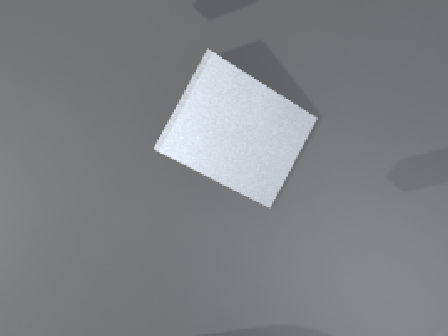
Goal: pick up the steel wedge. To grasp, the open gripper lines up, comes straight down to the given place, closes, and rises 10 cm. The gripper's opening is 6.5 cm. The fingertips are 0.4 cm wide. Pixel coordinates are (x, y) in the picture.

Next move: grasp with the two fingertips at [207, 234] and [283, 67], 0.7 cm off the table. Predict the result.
It's held firmly, and lifts cleanly.
